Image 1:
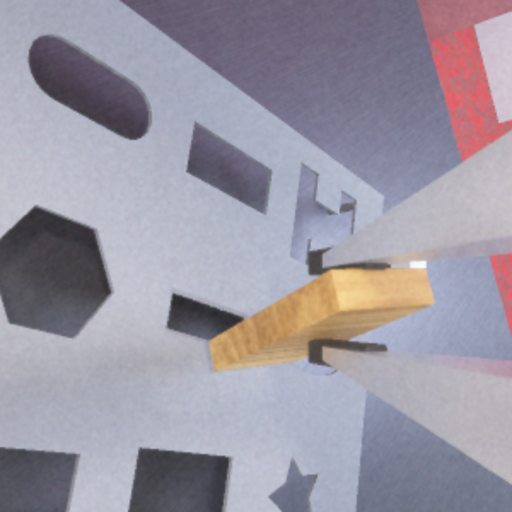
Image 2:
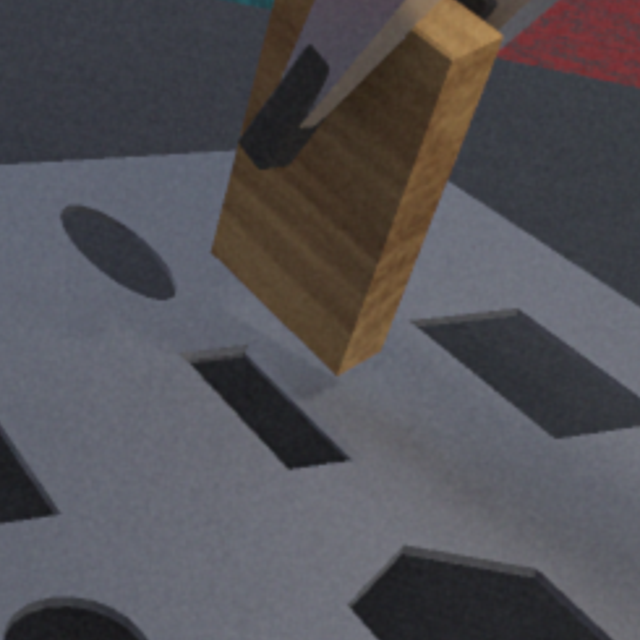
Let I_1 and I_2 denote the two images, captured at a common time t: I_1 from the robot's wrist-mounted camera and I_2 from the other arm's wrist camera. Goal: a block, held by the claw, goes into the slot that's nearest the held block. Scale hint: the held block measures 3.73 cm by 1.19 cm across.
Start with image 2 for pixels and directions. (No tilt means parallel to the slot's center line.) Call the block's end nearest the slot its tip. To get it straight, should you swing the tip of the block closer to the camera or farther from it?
closer
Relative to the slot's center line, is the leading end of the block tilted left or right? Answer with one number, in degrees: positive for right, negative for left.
-4.1
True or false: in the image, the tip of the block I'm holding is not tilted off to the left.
False
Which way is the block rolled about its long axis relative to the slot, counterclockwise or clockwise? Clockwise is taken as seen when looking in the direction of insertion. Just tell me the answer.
Counterclockwise
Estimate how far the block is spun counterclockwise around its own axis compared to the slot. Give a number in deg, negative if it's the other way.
14.7
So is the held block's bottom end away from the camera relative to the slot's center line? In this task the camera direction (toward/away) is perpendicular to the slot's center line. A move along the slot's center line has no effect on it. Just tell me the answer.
Yes
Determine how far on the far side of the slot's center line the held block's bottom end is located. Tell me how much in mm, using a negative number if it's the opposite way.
15.3
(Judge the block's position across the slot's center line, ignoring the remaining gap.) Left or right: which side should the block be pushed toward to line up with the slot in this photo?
left
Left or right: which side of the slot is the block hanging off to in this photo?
right
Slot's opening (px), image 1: (209, 322)
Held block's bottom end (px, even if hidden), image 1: (253, 352)
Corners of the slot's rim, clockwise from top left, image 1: (174, 291), (245, 316), (241, 349), (168, 328)
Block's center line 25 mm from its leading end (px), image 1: (286, 336)
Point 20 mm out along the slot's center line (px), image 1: (245, 319)
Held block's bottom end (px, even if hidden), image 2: (292, 302)
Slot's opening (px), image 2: (266, 403)
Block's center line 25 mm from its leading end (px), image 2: (319, 217)
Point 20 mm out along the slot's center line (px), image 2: (284, 314)
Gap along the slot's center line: 15.3 mm
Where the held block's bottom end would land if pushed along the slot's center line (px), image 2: (279, 368)
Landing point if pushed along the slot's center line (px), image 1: (226, 352)
